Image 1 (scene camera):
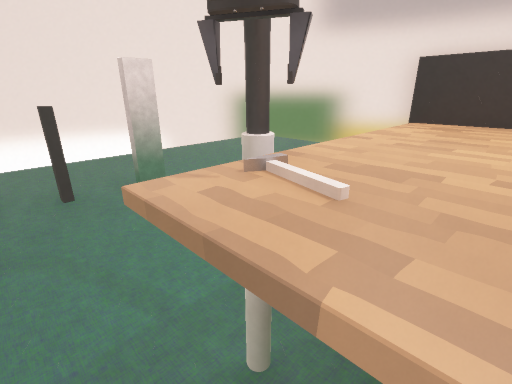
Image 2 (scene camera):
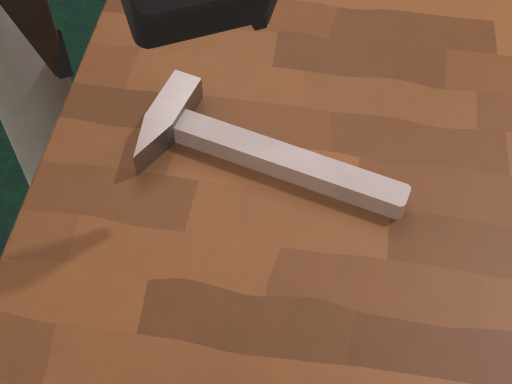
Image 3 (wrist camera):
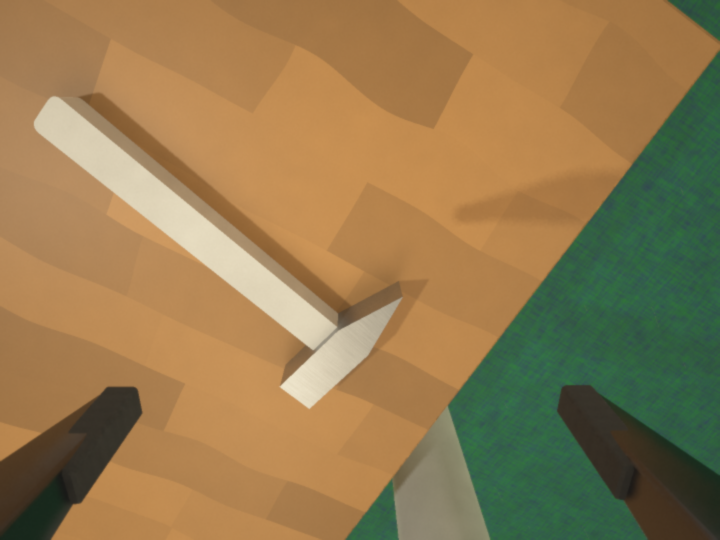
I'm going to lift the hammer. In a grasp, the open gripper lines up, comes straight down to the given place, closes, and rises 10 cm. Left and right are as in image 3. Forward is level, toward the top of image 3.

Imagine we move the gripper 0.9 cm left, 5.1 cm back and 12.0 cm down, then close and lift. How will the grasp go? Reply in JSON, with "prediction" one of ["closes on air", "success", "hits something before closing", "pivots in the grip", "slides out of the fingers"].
{"prediction": "success"}

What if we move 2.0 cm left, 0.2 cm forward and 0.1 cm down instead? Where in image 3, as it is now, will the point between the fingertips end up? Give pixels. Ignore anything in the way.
(264, 391)

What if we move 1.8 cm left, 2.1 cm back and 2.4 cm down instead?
(291, 408)

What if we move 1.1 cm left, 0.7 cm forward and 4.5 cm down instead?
(318, 291)

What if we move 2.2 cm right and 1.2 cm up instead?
(460, 435)

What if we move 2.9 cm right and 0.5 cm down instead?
(469, 385)

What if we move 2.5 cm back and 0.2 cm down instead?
(352, 477)

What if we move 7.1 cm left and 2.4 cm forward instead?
(7, 307)
